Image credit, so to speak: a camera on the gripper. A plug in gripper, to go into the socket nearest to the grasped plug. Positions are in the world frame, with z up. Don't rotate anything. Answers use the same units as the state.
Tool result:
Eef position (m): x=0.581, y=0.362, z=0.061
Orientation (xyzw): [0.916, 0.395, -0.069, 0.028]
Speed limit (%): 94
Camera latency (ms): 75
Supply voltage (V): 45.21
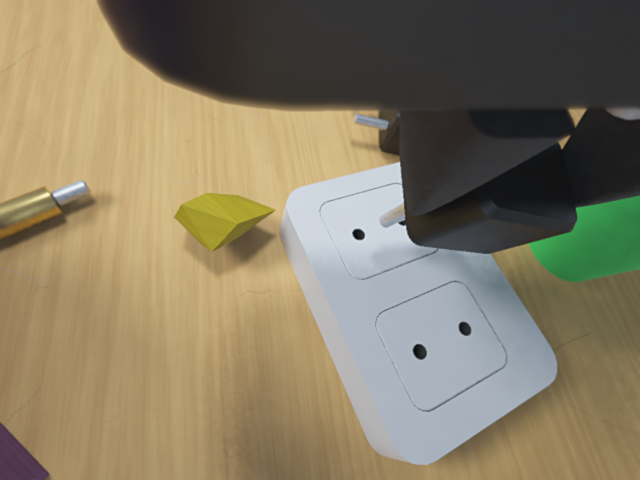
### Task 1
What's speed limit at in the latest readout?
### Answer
94%
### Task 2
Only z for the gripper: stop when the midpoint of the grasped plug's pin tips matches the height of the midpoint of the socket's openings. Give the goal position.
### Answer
x=0.581, y=0.362, z=0.047
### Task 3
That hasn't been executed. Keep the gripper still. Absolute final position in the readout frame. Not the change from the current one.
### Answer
x=0.581, y=0.362, z=0.061
